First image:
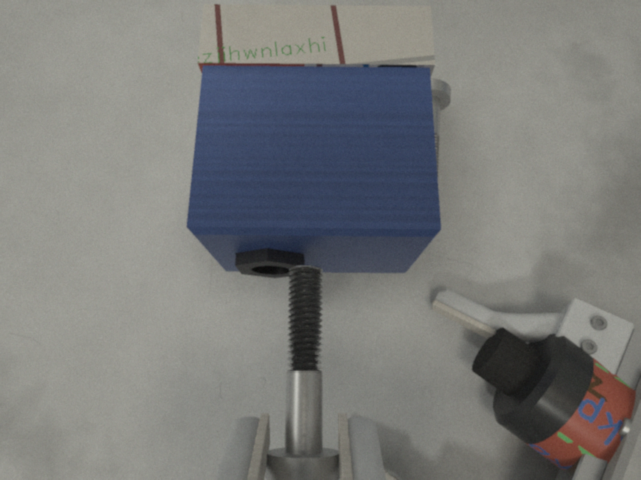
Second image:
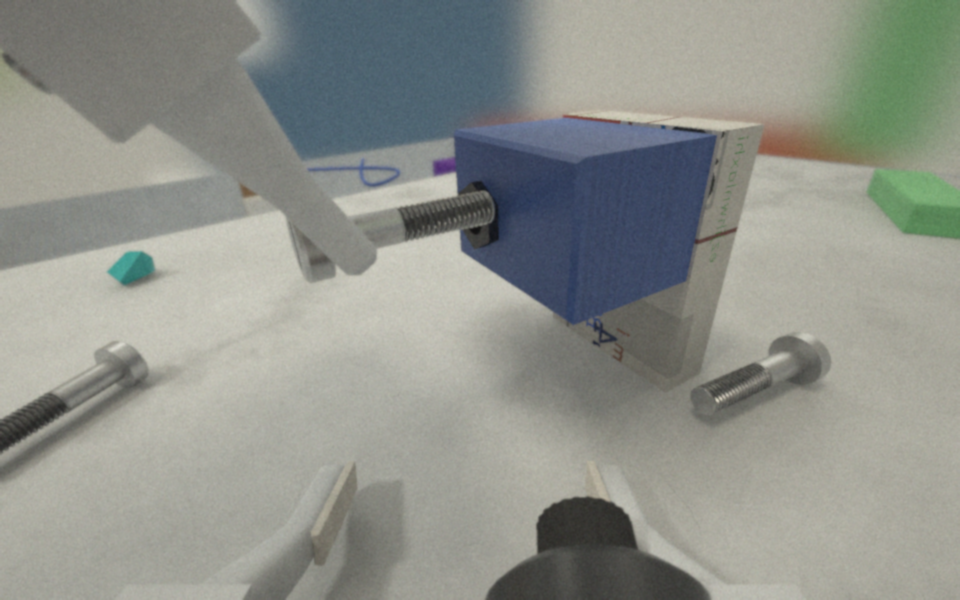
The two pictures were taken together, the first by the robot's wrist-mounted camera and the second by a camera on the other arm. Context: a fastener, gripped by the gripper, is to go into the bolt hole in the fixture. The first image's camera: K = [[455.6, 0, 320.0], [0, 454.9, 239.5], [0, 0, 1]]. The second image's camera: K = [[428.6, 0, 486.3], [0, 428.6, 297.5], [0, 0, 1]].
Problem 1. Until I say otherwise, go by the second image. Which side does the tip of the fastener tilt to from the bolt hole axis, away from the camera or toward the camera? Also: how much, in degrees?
0°

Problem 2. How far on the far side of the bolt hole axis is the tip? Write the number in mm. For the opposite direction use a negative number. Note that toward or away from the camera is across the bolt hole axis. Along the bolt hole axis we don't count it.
-9.7

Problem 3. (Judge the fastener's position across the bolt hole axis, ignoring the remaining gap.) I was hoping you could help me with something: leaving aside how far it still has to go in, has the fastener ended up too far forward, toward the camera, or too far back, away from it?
forward
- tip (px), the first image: [305, 268]
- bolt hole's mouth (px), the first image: [271, 270]
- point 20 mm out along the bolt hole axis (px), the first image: [267, 356]
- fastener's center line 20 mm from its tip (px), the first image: [304, 358]
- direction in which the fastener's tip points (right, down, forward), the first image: [0.00, -0.96, 0.29]
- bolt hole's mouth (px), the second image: [472, 217]
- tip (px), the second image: [486, 206]
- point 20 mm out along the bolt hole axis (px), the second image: [400, 232]
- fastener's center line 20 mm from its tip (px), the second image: [409, 223]
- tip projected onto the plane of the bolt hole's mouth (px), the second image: [489, 206]
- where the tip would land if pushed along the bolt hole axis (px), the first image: [305, 265]

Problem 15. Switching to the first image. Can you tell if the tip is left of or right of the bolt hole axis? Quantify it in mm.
8.1 mm right

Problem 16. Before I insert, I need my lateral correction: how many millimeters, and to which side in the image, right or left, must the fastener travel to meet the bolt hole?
8.1 mm, left
